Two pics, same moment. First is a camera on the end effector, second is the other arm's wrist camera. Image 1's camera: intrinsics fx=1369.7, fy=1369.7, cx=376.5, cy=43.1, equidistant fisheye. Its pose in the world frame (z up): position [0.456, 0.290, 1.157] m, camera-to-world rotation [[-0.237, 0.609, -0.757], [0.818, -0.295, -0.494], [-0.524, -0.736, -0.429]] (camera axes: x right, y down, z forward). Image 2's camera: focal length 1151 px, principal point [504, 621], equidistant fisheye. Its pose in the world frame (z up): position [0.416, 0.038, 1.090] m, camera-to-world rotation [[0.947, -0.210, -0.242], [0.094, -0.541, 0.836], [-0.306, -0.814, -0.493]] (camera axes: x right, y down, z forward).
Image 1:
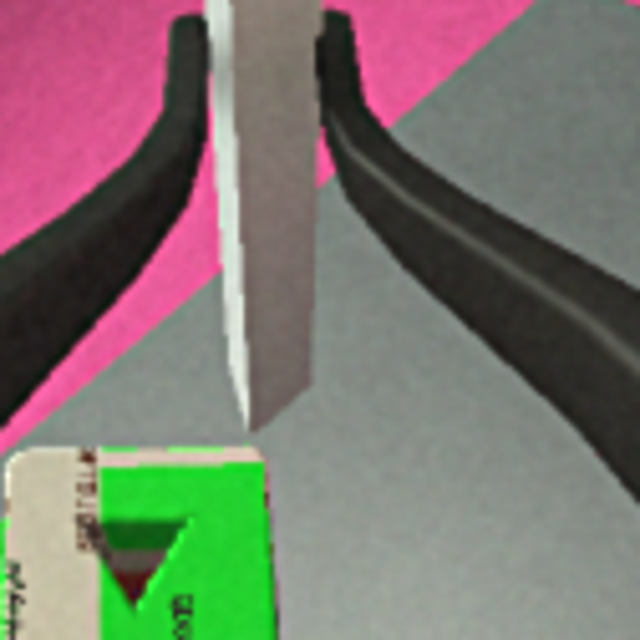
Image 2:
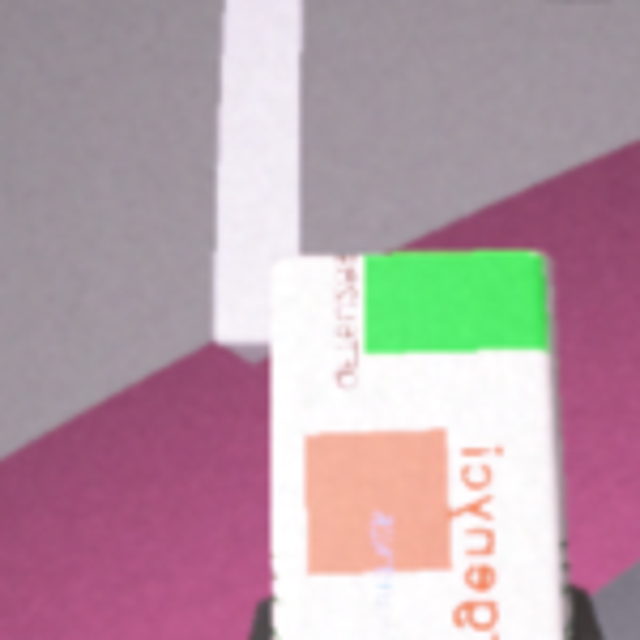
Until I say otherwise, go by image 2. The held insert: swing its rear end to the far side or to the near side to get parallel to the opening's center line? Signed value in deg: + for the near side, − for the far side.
1
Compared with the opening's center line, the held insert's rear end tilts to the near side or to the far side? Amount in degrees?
Far side, 1°
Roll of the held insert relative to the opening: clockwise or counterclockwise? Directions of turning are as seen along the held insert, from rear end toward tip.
Clockwise
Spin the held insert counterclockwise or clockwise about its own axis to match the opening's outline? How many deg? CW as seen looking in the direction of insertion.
Counterclockwise, 18°
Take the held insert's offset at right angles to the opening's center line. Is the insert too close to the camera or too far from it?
Too far
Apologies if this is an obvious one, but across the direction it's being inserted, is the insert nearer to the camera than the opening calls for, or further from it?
further
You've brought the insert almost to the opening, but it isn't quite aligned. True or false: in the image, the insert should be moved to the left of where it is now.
False
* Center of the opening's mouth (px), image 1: [133, 548]
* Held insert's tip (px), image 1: [263, 397]
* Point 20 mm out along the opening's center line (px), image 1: [113, 486]
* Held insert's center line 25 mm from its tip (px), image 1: [260, 297]
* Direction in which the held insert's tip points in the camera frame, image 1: [-0.05, 0.68, 0.74]
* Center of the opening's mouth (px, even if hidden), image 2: [405, 306]
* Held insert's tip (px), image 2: [255, 350]
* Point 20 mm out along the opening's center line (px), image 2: [402, 158]
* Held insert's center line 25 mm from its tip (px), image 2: [256, 185]
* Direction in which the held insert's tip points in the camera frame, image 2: [0.06, 0.99, -0.09]
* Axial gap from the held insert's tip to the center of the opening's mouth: 0.9 mm
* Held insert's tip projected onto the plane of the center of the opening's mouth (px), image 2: [255, 356]
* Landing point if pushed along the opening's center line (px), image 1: [264, 400]
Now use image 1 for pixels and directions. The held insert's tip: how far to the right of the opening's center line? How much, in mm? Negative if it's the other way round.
19.8
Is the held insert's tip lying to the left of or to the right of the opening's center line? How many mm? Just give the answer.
Right, 19.8 mm
